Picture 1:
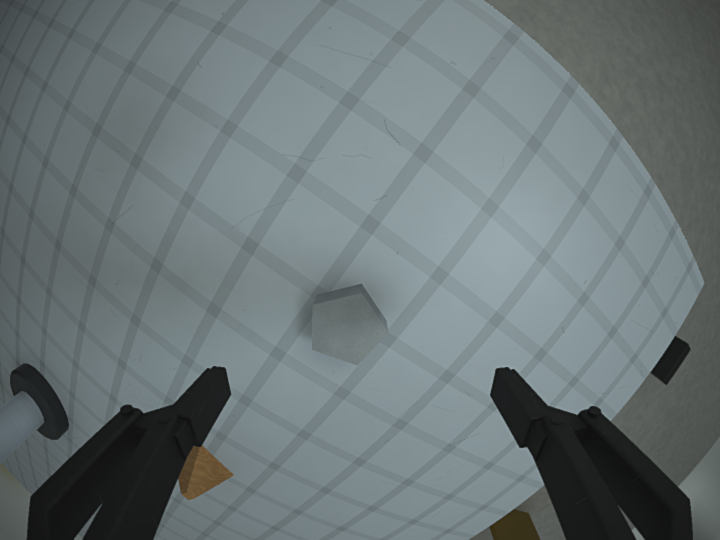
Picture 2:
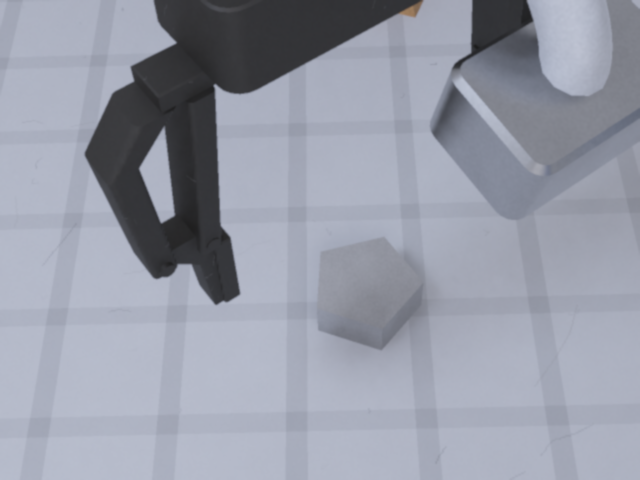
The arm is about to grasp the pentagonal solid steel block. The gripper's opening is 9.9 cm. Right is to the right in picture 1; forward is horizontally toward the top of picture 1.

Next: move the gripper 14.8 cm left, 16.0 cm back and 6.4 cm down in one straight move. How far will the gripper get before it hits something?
All the way

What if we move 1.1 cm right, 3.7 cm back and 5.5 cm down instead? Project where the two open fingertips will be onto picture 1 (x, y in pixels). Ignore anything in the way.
(293, 384) and (466, 383)

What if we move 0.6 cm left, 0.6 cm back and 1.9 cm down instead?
(233, 369) and (461, 371)

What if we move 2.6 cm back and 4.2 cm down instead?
(265, 378) and (455, 379)

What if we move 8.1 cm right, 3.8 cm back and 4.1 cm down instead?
(420, 400) and (574, 383)
